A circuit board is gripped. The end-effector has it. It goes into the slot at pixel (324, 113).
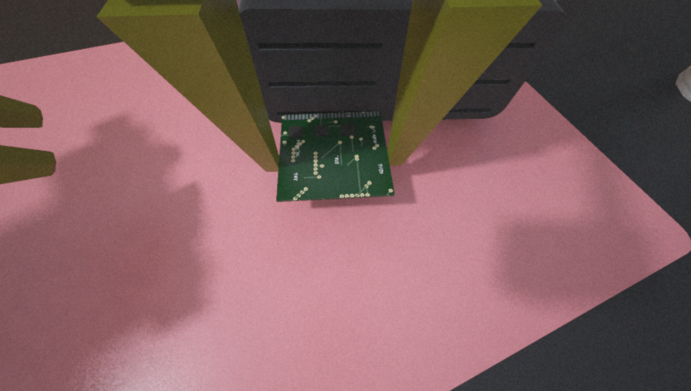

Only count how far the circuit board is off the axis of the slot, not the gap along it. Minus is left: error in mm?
4.2 mm

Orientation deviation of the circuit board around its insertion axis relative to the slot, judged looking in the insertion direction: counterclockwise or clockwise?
counterclockwise

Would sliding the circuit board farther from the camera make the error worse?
No
